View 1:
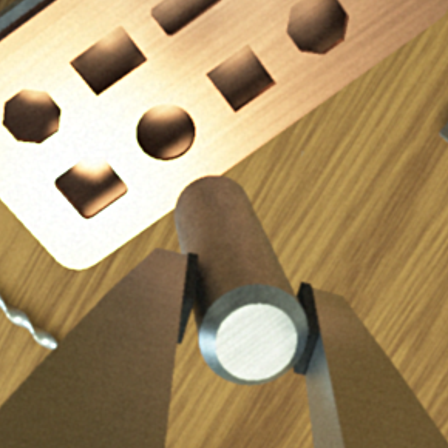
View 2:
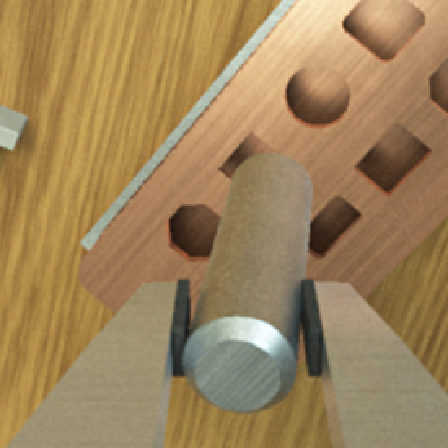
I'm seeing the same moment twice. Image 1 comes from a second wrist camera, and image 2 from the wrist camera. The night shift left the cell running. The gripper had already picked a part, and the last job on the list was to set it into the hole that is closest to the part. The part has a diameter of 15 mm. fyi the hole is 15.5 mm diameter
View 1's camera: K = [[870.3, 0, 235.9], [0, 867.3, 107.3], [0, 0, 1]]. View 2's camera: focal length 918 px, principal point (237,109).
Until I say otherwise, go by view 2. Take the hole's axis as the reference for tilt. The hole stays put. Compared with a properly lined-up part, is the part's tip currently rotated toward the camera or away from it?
The tip is rotated 5° toward the camera.
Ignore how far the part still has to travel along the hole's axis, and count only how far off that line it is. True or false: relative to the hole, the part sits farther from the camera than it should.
True
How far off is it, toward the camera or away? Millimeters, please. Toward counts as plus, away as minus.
-4.6 mm
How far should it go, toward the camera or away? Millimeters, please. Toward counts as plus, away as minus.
+4.6 mm
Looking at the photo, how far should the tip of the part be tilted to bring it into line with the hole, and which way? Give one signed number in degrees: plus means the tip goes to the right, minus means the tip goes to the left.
3°
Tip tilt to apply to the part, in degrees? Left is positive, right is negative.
-3°
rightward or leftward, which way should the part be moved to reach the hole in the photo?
rightward
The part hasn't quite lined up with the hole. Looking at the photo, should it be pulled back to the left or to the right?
It should be pulled back to the right.
